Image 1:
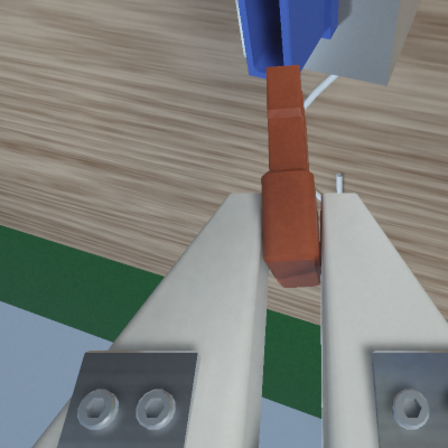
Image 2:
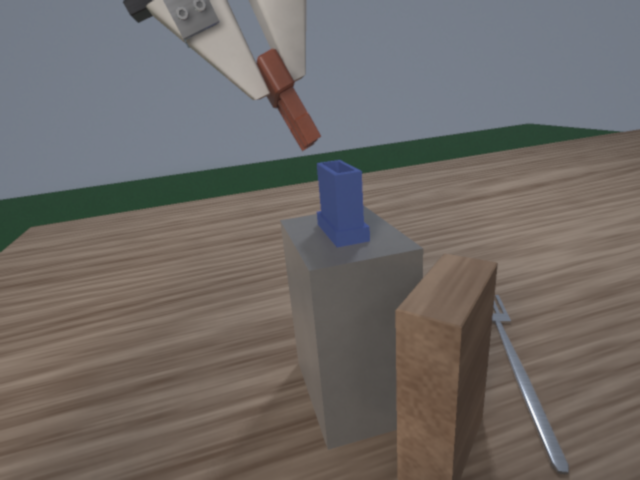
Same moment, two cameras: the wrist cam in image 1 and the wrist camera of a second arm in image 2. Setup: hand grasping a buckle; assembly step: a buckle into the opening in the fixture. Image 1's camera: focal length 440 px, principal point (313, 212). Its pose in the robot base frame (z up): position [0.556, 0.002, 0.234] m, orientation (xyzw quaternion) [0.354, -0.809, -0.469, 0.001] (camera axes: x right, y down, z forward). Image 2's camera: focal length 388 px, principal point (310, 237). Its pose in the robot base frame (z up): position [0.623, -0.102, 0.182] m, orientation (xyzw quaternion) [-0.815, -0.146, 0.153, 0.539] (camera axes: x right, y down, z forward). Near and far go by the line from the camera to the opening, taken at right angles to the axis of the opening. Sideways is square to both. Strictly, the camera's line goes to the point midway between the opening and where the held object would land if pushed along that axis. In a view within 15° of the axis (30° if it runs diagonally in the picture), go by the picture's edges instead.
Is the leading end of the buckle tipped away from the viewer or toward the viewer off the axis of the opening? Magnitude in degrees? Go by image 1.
Toward, 3°
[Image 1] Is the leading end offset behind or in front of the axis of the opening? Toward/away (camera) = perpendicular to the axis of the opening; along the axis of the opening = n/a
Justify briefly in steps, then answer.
Image 1: leading end at (287, 96), opening at (264, 27)
Image 2: leading end at (311, 144), opening at (337, 166)
Let g be the gap along the axis, d the offset away from image 1's camera, and s the offset to the right in image 1
s ≈ 13.9 mm
In image 1 it looks 8.7 mm out along the axis: 0.63 g + 0.77 d - 0.07 s = 8.7
In image 2 it looks 12.1 mm out along the axis: 0.98 g + 0.2 d + 0.05 s = 12.1
Solving: g = 10.9 mm, d = 3.6 mm
Answer: Behind
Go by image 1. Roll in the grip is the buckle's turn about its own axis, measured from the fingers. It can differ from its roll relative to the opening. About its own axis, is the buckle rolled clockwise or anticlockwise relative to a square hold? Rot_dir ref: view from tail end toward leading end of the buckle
Anticlockwise
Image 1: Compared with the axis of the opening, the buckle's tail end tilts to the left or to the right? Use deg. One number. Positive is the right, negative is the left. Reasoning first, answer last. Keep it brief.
Leading end at (287, 96)
30 mm back along its center line: (293, 210)
If it were straight, that would be at (235, 184)
The difference has a component of 64.9 px to the right
At about 4.6 px/mm, that's 64.9 / 4.6 = 14.1 mm
Its tail end leans asin(14.1 / 30) = 28° that way, so its leading end points to the left
Answer: +28
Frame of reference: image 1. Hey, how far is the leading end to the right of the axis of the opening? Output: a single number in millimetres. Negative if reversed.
+13.9
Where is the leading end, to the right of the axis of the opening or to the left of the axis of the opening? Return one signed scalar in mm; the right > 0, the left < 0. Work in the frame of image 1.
+13.9
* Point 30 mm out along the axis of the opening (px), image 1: (207, 102)
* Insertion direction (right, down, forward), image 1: [0.33, -0.76, 0.56]
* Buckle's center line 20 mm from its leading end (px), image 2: (290, 108)
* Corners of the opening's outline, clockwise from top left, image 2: (321, 163), (337, 160), (355, 170), (337, 173)
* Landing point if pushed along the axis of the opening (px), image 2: (313, 165)
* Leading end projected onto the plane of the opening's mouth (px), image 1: (303, 71)
